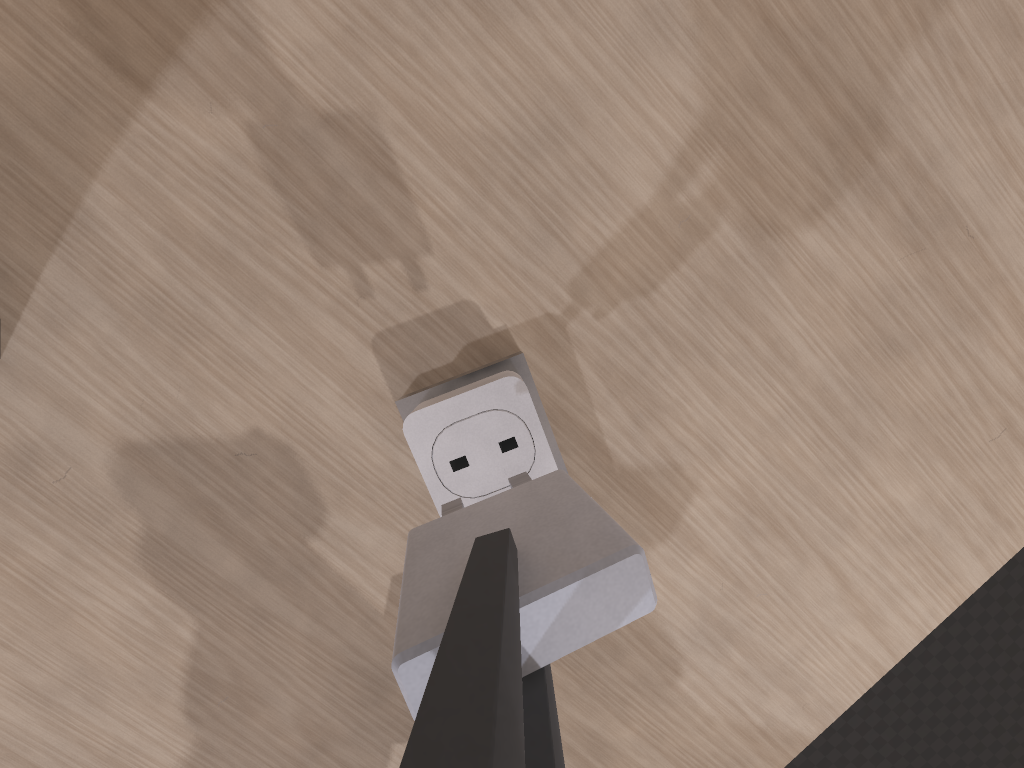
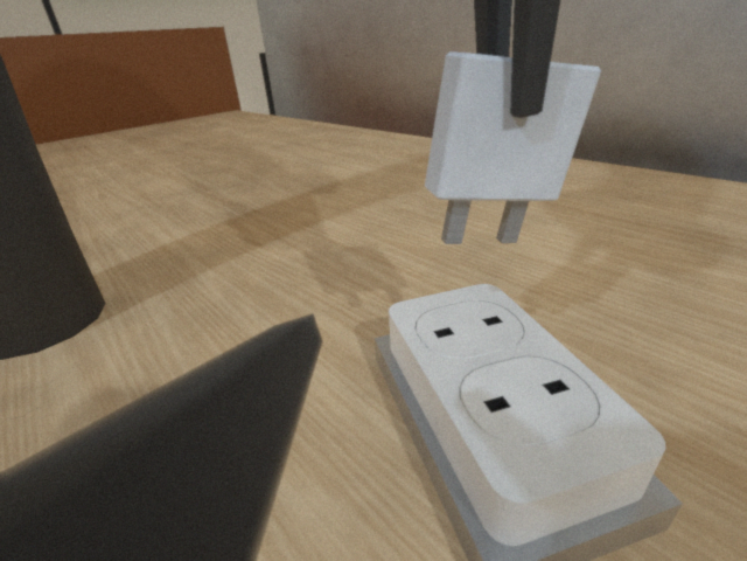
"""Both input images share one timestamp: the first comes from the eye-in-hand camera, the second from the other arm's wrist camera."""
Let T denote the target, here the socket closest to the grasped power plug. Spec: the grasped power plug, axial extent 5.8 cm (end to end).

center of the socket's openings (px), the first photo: (483, 454)
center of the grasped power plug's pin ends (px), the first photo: (486, 492)
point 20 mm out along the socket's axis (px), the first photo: (482, 472)
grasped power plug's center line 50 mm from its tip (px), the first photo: (524, 601)
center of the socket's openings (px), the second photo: (468, 326)
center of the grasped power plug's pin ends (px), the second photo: (479, 242)
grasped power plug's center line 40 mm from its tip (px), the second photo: (508, 125)
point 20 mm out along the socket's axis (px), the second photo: (471, 285)
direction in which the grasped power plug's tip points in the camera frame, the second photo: [-0.09, 0.86, 0.50]
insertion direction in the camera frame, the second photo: [0.07, 0.85, 0.51]
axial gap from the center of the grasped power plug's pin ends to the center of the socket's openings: 37.9 mm
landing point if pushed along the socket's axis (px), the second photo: (472, 325)
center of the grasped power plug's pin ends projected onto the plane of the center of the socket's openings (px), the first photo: (487, 452)
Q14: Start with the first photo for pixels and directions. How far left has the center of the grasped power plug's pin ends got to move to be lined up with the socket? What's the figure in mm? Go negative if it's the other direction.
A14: 1.5
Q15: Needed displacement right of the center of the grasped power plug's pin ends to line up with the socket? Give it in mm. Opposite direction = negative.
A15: -1.5
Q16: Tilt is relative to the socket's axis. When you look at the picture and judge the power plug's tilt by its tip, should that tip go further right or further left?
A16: The tip should go further right.
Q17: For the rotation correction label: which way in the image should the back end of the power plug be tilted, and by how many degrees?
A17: Left, 9°
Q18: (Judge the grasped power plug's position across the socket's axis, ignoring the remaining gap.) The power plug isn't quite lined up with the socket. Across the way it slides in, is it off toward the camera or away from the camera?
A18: toward
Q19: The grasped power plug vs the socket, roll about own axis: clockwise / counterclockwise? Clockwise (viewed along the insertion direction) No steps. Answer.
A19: clockwise
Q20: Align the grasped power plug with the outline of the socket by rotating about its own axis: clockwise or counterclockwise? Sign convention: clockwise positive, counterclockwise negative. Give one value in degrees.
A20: -3
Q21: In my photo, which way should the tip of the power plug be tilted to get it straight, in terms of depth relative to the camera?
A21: Toward the camera
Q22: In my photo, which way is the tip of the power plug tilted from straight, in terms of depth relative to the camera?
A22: Away from the camera
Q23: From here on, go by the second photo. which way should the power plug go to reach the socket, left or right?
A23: left
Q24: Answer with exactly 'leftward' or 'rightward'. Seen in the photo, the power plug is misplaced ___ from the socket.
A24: rightward
